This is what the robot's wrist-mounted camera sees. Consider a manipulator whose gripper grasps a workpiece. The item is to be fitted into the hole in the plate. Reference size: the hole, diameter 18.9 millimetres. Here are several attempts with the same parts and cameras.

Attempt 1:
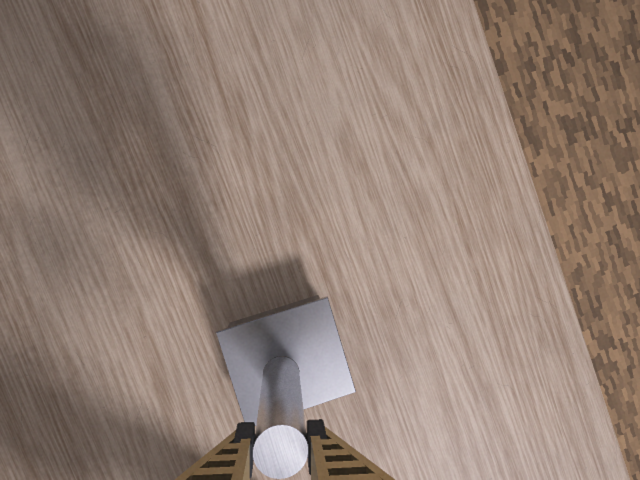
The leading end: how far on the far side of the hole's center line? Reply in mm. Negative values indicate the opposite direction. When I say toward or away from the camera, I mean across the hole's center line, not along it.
0.0

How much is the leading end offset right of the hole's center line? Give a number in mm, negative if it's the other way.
-0.1

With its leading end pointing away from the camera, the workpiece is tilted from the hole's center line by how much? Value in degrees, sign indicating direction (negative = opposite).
-0.4
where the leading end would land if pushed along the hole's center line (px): [281, 374]

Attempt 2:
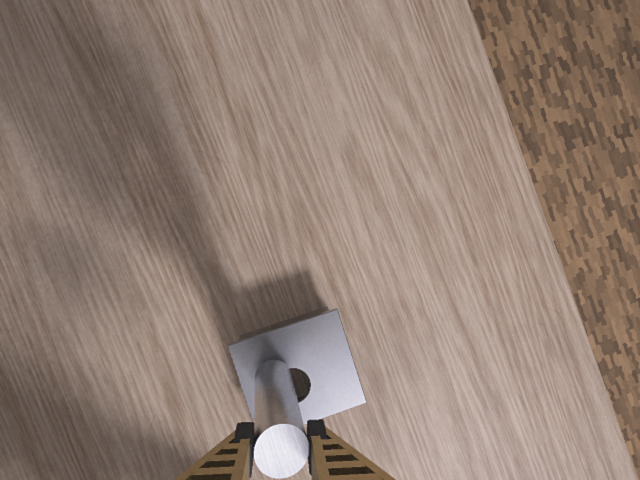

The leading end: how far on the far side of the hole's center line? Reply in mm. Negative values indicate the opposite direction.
-5.3

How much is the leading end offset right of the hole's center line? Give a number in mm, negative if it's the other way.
-10.1

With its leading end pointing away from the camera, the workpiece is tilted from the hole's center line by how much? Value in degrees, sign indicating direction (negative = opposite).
-0.2
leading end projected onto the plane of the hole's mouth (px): [273, 376]
